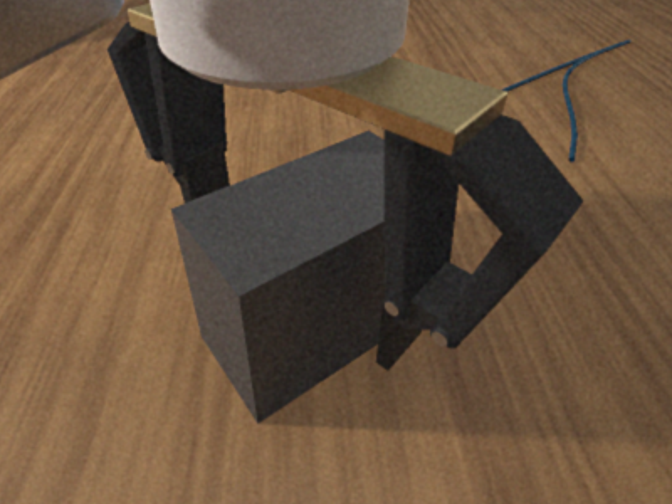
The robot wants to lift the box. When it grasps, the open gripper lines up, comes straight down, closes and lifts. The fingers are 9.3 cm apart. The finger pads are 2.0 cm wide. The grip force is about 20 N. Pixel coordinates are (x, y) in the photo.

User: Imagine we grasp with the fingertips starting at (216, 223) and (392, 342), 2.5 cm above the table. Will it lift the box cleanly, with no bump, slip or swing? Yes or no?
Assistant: Yes
